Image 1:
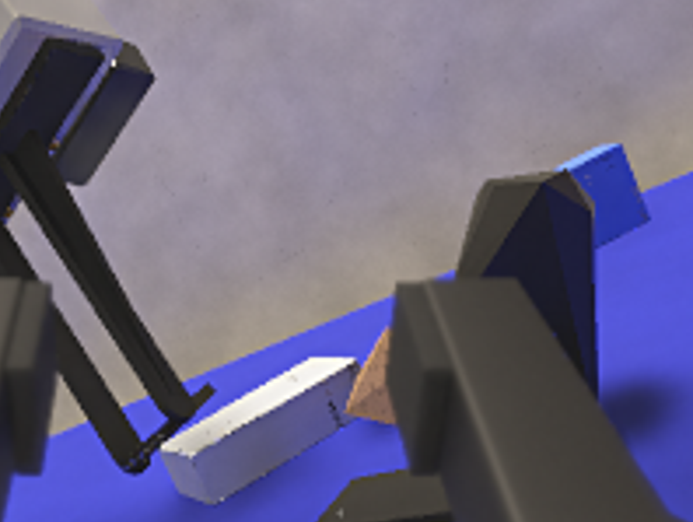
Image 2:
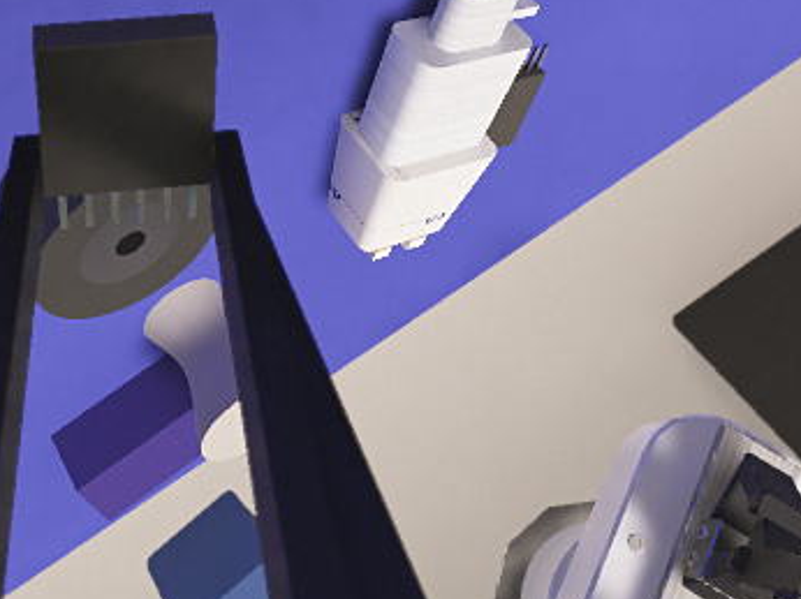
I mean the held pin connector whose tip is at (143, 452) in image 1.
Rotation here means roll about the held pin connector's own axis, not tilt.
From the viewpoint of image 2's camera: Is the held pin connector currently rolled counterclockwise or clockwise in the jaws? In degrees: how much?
Counterclockwise, 4.1°
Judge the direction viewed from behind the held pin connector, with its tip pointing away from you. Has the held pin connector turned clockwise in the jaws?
No
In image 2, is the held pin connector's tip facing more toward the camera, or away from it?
Away
